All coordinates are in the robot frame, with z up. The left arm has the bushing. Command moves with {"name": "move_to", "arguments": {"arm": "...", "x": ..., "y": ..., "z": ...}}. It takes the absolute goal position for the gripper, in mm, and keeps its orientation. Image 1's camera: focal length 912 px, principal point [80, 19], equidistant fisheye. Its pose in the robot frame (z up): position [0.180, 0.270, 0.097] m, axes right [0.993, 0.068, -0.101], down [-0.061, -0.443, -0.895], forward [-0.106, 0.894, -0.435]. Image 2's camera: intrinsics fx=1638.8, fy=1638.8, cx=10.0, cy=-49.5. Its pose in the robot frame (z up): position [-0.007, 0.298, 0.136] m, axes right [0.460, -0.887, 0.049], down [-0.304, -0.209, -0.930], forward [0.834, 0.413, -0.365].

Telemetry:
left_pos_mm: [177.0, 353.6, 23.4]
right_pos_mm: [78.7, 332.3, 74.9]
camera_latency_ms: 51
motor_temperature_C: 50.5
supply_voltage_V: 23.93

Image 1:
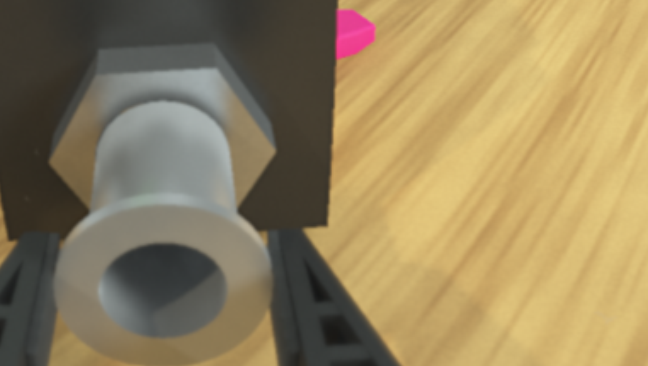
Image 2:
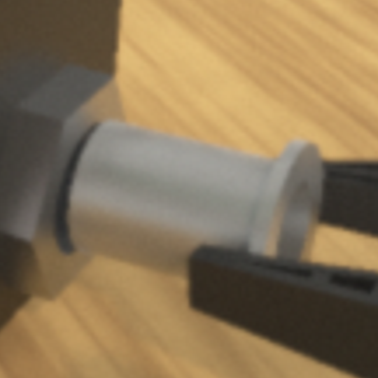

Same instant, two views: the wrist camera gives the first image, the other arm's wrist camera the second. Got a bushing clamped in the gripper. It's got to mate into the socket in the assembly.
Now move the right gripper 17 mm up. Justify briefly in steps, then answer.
Now at [78.7, 332.3, 74.9]
Move by [0.0, 0.0, 17.0]
x: 78.7 + 0.0 = 78.7
y: 332.3 + 0.0 = 332.3
z: 74.9 + 17.0 = 91.9
Answer: {"name": "move_to", "arguments": {"arm": "right", "x": 78.7, "y": 332.3, "z": 91.9}}
